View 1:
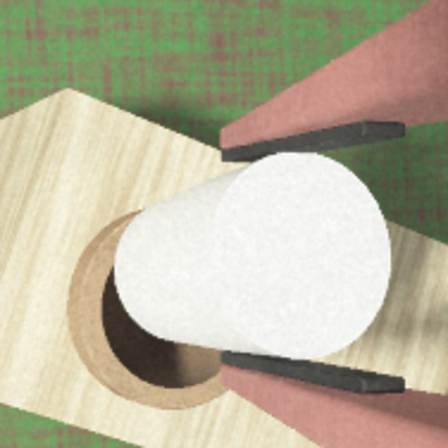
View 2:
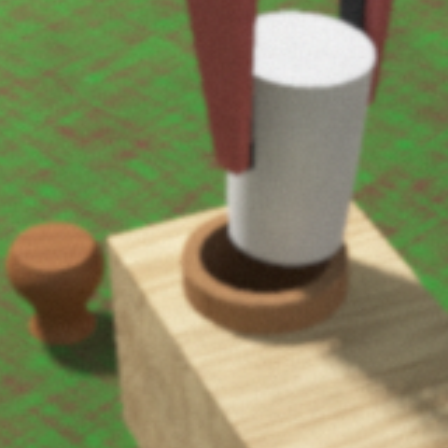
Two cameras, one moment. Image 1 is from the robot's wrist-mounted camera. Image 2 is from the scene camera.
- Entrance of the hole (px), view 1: (177, 308)
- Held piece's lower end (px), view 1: (181, 270)
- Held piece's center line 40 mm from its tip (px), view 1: (299, 255)
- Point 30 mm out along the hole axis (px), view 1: (254, 317)
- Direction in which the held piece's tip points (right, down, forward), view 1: [-0.37, 0.06, 0.93]
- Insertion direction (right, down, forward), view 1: [-0.35, 0.00, 0.94]
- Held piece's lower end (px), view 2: (286, 230)
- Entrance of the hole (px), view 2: (265, 253)
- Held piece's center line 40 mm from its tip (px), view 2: (301, 52)
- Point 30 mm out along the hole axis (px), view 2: (263, 125)
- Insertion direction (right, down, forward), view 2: [-0.02, 0.67, 0.74]
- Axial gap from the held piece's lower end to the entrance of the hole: 2.4 mm
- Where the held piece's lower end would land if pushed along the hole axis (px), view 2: (286, 240)
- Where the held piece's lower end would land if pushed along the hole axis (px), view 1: (176, 269)

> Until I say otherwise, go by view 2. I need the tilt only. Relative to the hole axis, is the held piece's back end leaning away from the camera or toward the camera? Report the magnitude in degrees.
Away, 1.4°

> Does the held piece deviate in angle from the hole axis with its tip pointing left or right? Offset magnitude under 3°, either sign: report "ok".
Left

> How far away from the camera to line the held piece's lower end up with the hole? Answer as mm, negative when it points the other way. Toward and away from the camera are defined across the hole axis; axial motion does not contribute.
-4.7

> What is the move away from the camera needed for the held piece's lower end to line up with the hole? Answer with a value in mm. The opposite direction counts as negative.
-4.7

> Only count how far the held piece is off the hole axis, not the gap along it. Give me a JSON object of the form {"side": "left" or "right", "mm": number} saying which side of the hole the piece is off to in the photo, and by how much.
{"side": "right", "mm": 4.5}

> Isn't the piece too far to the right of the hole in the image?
Yes

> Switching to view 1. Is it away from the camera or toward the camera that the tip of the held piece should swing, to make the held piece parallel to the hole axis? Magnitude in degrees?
Away, 1.3°
